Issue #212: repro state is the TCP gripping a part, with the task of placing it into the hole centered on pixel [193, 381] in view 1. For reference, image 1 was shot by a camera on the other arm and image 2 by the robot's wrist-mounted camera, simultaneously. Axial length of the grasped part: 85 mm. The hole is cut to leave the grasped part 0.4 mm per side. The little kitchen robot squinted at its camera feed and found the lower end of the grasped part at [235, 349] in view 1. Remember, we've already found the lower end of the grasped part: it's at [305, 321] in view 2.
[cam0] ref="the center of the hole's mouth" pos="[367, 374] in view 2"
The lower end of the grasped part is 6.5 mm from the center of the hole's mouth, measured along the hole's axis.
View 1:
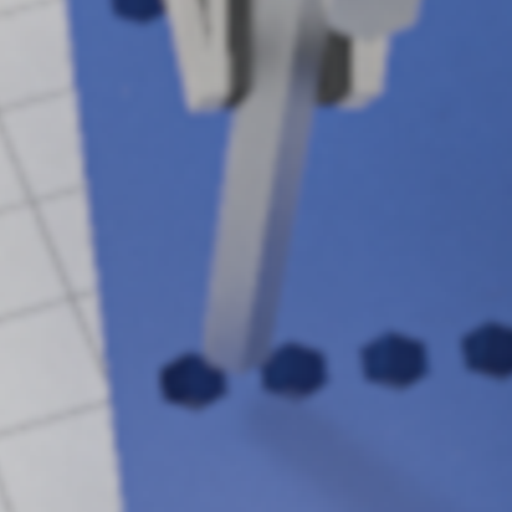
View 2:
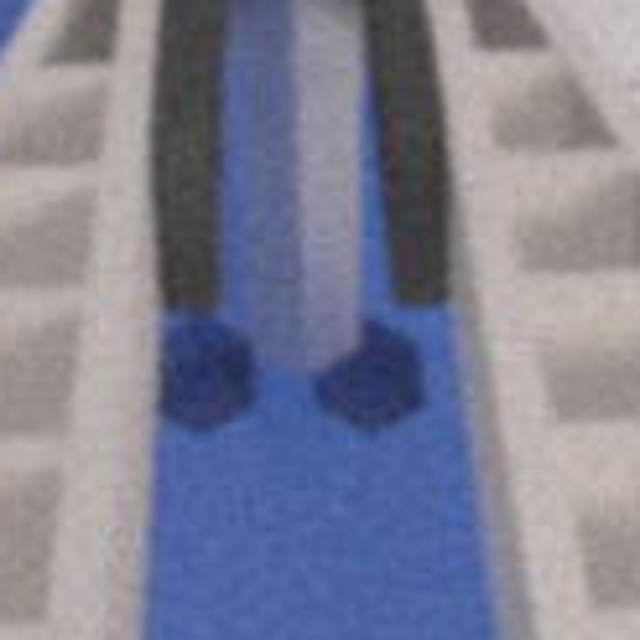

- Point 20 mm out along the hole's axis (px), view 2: [401, 248]
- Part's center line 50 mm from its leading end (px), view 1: [286, 27]
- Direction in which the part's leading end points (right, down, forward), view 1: [-0.02, 0.57, 0.82]

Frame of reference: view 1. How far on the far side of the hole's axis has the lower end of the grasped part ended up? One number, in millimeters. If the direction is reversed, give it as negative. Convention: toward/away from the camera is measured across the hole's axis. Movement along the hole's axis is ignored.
-0.5

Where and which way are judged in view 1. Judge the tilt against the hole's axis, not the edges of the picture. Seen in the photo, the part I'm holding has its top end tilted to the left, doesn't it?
No

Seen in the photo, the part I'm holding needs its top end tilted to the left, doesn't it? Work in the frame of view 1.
Yes
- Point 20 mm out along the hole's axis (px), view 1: [190, 270]
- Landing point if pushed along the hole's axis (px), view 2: [297, 359]
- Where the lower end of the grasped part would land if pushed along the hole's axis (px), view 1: [236, 384]

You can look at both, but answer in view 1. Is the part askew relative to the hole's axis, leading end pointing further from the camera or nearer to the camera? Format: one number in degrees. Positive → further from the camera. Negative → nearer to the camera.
-1
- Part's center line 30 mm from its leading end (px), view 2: [296, 107]

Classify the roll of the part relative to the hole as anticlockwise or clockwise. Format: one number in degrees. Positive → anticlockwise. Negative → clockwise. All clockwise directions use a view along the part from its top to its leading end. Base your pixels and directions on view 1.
-1

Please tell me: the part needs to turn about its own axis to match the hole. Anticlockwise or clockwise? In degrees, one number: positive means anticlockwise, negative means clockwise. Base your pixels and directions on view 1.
+1
